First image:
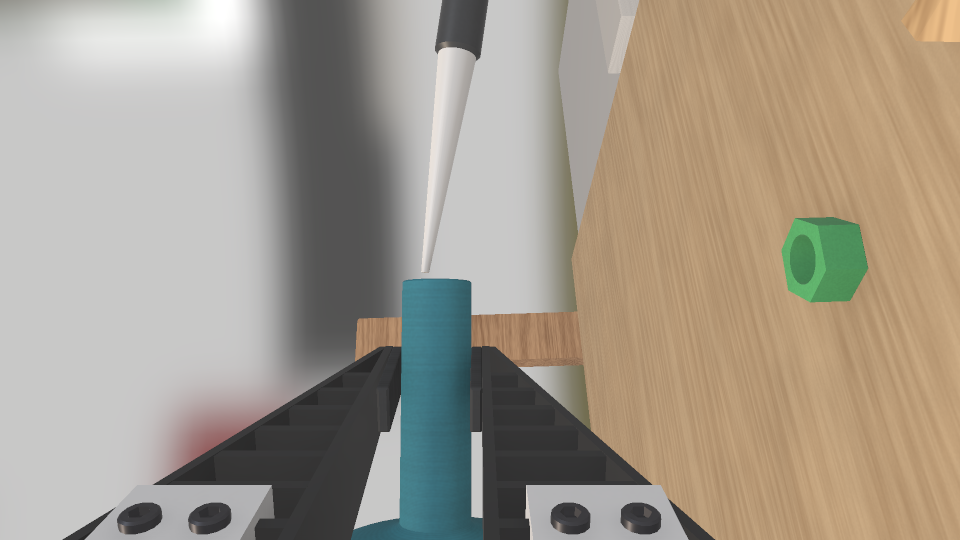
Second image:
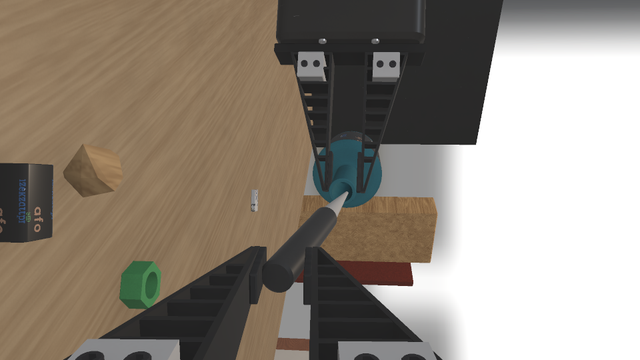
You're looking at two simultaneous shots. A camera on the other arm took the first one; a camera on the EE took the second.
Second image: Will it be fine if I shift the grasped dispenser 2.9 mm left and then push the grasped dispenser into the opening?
No. Swing the grasped dispenser's tail end 8° right, pivoting on its tip. Then make that move, and push it straight in.
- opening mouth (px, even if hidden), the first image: (437, 281)
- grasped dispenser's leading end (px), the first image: (425, 272)
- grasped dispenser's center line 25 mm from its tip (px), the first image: (440, 171)
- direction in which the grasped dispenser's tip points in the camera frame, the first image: [-0.14, 0.98, -0.11]
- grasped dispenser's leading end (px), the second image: (346, 192)
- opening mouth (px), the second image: (342, 191)
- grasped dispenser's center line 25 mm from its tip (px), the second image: (338, 203)
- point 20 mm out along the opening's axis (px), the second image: (340, 199)
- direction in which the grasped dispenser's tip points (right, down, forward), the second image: [0.24, -0.19, 0.95]
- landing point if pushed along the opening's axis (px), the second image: (346, 192)
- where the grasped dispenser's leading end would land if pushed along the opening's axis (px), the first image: (425, 281)
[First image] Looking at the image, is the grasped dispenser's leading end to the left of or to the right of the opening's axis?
left
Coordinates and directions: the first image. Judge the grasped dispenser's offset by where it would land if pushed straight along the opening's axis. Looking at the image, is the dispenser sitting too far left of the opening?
Yes
